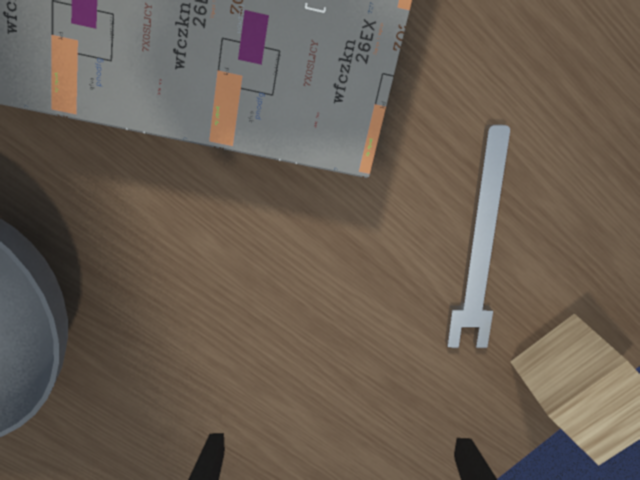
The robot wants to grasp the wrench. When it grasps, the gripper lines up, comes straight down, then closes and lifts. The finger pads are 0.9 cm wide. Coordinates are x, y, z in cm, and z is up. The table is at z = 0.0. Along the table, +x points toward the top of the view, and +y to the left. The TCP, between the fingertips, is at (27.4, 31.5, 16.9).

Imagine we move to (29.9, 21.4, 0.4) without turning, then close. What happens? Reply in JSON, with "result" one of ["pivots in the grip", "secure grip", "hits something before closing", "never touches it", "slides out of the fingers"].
{"result": "secure grip"}

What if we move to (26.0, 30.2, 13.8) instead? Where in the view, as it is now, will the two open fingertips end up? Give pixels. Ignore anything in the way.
(273, 411) and (460, 415)

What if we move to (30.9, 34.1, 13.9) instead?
(160, 301) and (368, 306)
